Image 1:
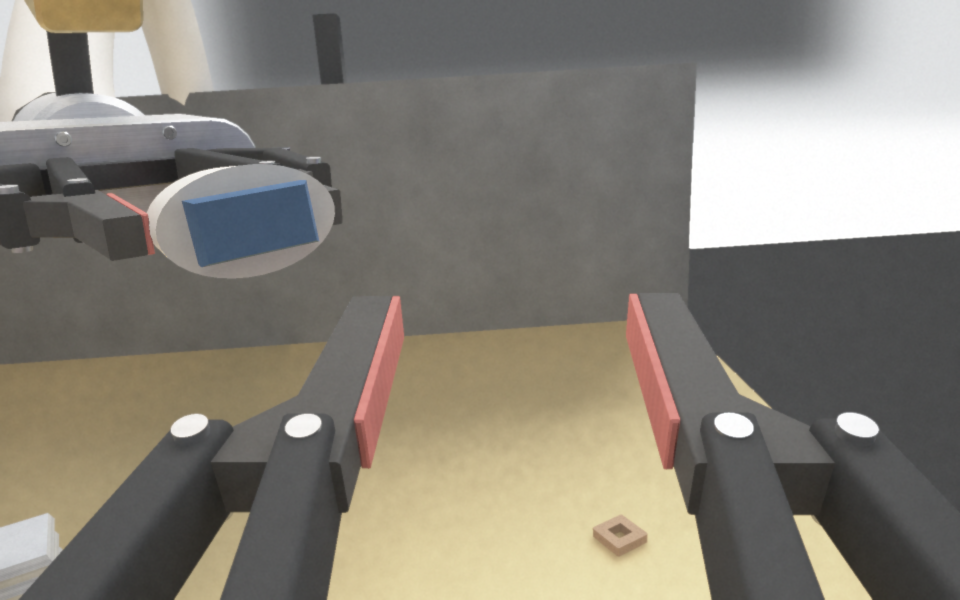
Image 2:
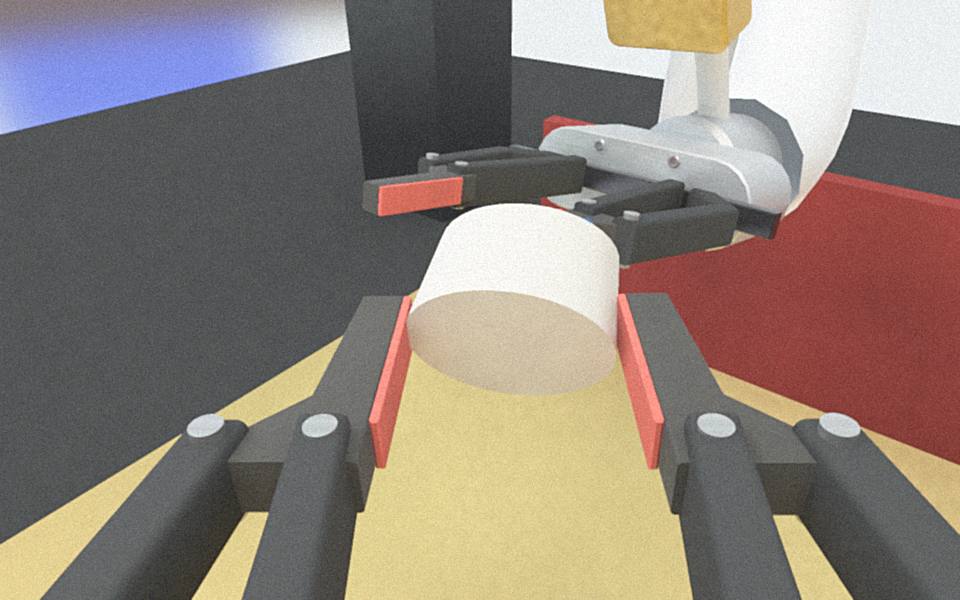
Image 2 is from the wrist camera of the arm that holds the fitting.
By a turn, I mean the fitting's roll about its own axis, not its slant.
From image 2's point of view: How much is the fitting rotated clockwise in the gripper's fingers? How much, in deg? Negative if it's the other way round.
+4
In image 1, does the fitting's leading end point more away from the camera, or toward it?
Toward
